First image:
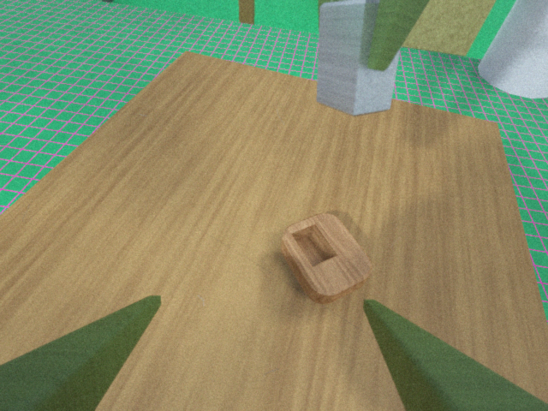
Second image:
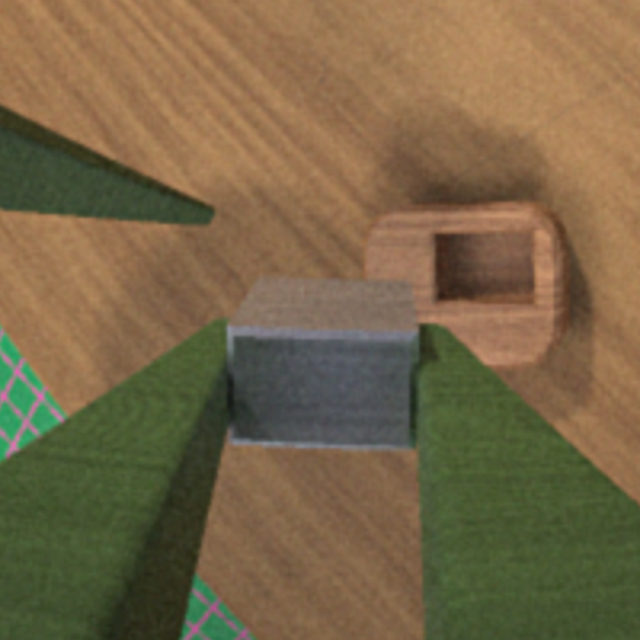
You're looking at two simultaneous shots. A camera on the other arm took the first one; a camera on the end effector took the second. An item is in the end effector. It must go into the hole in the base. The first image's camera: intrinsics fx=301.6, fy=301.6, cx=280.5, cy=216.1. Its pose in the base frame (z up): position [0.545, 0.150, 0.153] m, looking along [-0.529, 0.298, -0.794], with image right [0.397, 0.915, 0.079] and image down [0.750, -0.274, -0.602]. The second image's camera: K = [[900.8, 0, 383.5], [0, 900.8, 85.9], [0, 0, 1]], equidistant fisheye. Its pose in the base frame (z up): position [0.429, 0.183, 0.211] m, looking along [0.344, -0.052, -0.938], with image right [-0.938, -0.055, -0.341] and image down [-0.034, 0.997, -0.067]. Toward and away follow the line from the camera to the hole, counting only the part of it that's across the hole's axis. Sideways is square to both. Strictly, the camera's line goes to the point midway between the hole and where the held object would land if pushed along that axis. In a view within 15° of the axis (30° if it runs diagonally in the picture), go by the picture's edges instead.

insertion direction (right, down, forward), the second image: [0.34, 0.07, 0.94]
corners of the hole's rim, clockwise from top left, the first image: (291, 232), (315, 223), (337, 254), (312, 265)
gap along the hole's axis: 84.7 mm
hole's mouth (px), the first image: (314, 243)
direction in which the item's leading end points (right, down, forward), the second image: [0.00, 0.01, 1.00]
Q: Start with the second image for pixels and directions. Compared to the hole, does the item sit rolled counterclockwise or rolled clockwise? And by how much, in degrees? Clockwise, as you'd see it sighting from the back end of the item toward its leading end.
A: clockwise, 3°
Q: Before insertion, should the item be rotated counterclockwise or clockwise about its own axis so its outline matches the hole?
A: counterclockwise
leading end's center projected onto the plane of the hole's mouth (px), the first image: (310, 245)
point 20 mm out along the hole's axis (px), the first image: (320, 221)
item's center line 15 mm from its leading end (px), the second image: (328, 357)
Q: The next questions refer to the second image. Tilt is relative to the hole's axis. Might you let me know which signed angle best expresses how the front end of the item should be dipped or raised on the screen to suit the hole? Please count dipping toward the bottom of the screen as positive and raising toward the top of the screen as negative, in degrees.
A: +12°
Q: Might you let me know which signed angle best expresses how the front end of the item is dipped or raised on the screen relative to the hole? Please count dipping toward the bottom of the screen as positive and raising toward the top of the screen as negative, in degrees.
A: -12°
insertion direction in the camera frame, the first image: [-0.08, 0.60, 0.79]
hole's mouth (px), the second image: (483, 268)
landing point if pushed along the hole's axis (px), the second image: (482, 257)
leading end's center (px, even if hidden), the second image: (334, 326)
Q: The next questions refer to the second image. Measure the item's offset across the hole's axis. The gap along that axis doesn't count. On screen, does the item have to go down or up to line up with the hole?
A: Down
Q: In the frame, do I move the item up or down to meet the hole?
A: down
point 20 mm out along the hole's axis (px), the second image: (459, 281)
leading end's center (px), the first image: (350, 107)
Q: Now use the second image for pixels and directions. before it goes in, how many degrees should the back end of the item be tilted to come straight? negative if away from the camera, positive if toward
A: -16°
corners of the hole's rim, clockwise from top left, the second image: (433, 233), (532, 233), (533, 304), (435, 302)
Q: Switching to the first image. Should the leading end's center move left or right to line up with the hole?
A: right
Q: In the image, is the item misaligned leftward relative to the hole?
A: Yes
